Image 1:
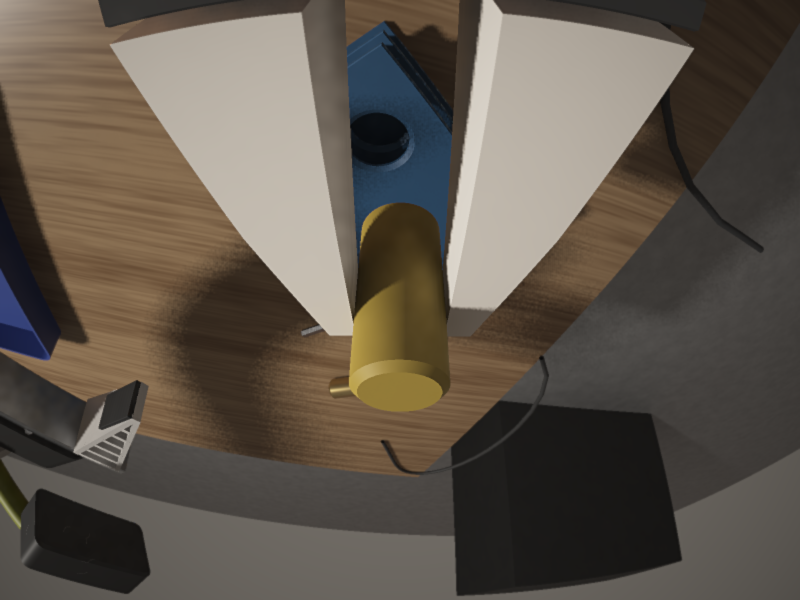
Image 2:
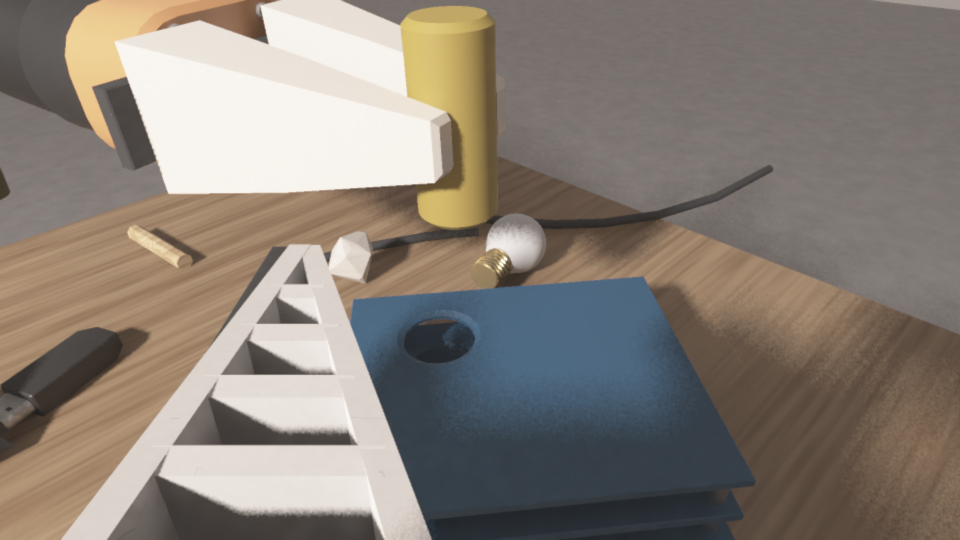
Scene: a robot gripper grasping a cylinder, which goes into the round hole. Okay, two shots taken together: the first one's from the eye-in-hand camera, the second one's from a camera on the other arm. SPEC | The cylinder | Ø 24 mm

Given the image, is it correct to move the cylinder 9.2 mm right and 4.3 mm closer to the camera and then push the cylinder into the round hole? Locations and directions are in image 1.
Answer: Not yet. That move goes the wrong way. Shift the cylinder 9.2 mm left and 4.3 mm closer to the camera. Then push it straight in.
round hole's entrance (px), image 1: (377, 142)
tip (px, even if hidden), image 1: (400, 228)
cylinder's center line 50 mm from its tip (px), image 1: (399, 368)
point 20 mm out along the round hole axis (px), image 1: (374, 172)
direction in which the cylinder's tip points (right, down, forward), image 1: [0.01, -0.78, 0.63]
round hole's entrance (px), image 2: (439, 335)
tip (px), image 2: (458, 213)
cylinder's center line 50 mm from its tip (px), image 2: (448, 42)
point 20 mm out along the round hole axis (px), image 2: (434, 287)
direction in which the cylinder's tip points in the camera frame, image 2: [0.03, 0.83, 0.56]
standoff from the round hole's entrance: 43.8 mm
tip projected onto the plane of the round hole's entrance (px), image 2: (465, 324)
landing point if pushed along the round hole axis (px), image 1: (401, 152)
